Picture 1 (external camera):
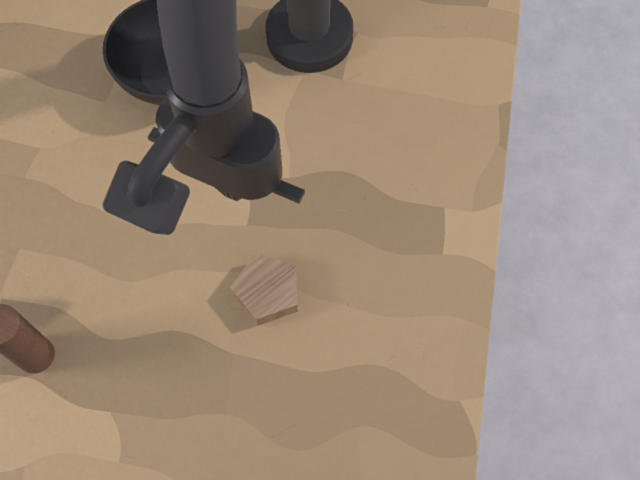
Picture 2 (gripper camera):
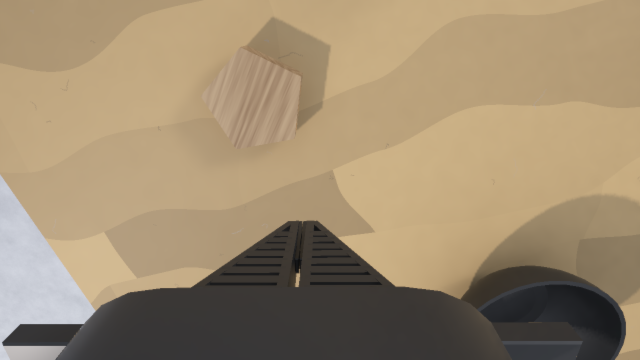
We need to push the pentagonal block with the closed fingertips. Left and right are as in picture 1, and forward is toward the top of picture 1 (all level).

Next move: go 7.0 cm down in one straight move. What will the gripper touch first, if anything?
Nothing
